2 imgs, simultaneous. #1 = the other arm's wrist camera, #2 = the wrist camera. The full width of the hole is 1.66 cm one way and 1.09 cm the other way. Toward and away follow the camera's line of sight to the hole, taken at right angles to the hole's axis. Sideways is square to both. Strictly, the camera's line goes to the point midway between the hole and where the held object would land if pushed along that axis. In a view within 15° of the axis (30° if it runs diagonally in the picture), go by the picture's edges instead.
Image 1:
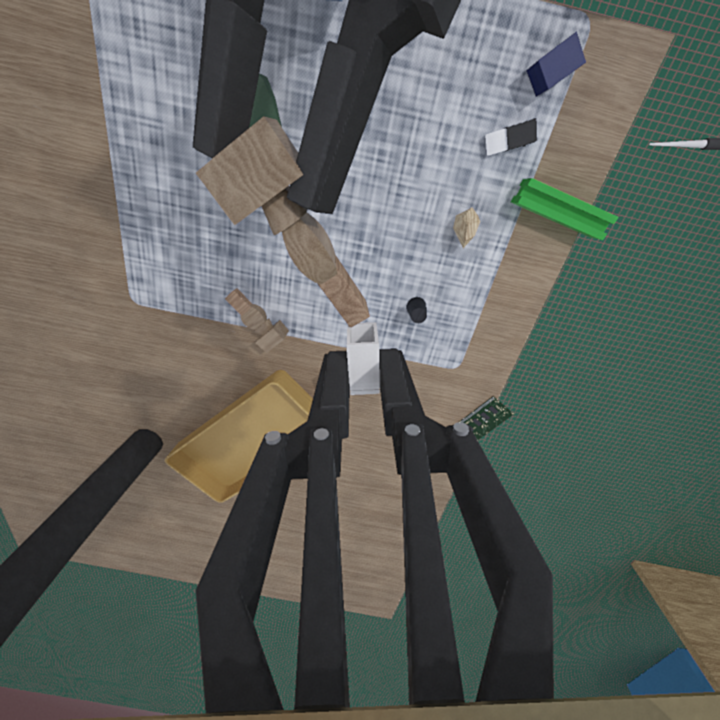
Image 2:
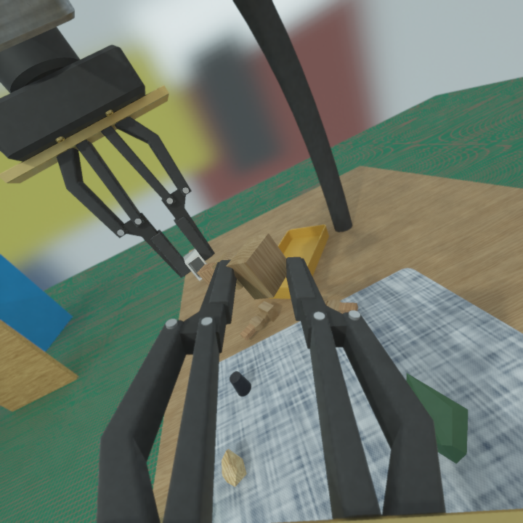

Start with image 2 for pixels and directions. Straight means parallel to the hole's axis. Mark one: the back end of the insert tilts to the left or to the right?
right

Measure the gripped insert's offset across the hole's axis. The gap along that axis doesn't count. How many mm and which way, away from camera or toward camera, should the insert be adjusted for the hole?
8 mm toward the camera.

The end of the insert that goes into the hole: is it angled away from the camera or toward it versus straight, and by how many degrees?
Away from the camera, 8°

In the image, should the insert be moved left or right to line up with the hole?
Left

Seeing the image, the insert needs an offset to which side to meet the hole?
The left
